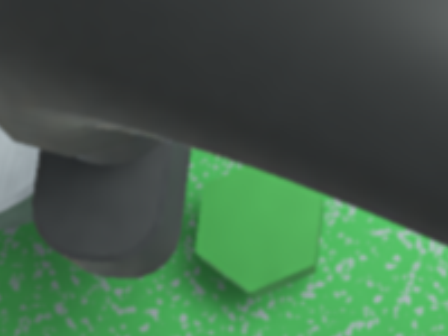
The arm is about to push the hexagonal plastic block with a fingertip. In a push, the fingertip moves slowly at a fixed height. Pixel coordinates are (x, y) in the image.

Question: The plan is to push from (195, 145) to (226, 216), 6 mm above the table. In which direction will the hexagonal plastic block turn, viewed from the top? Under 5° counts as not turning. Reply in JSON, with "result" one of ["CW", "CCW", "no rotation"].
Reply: {"result": "CCW"}
